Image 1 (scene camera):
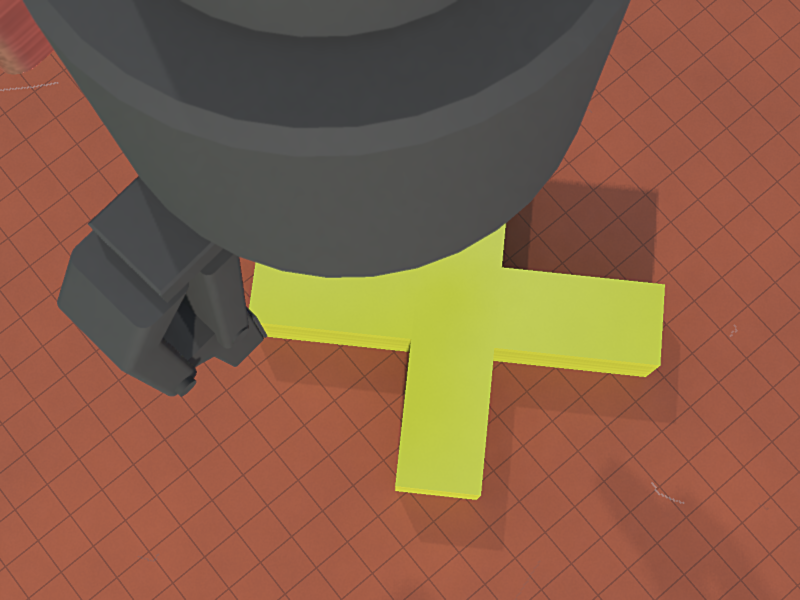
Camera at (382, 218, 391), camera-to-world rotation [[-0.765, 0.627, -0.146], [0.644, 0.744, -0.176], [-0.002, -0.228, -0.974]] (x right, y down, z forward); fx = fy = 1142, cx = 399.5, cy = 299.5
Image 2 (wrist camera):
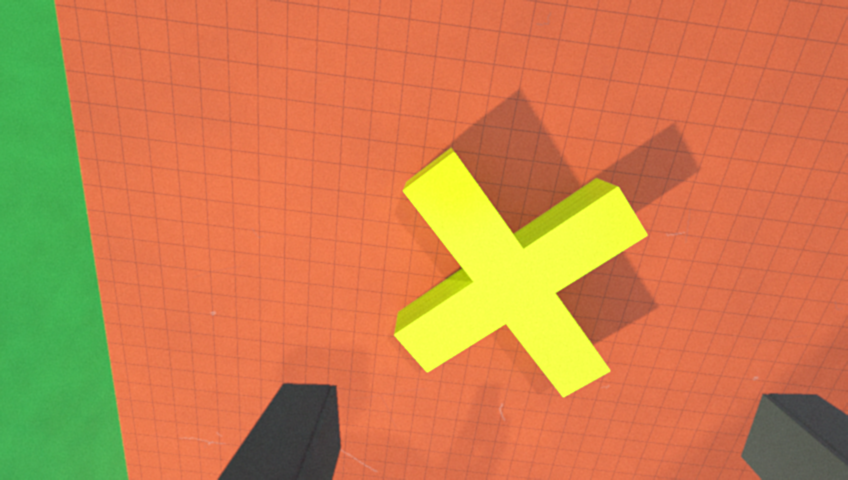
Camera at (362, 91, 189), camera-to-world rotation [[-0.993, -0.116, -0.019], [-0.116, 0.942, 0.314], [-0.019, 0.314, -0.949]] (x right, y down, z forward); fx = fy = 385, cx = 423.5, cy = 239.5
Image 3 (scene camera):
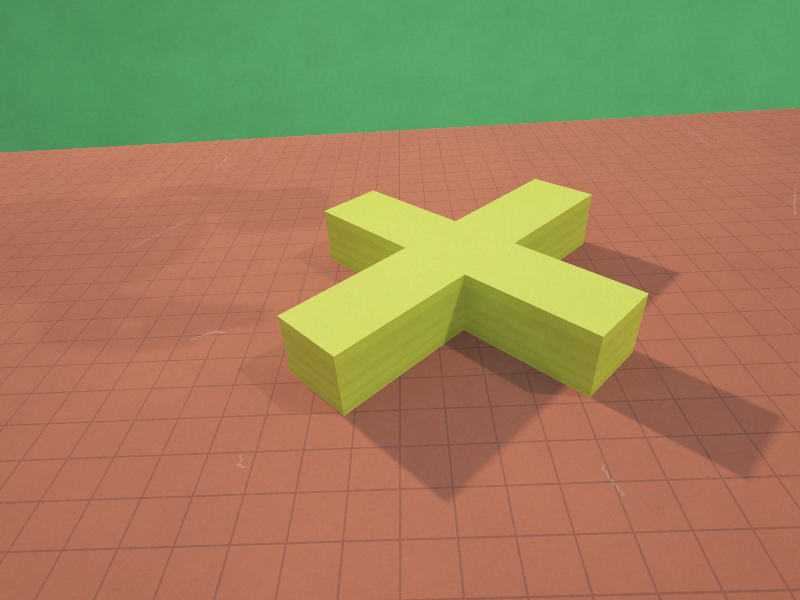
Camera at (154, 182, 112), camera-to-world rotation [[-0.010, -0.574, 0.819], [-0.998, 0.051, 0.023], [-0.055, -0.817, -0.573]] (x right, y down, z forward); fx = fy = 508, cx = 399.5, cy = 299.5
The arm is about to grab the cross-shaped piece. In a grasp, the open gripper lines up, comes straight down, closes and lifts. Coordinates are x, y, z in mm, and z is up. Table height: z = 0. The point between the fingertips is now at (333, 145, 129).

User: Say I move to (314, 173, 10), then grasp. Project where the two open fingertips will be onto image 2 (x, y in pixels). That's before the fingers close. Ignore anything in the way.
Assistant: (426, 291) and (583, 294)

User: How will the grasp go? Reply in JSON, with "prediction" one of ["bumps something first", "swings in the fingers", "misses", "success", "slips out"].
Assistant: {"prediction": "bumps something first"}
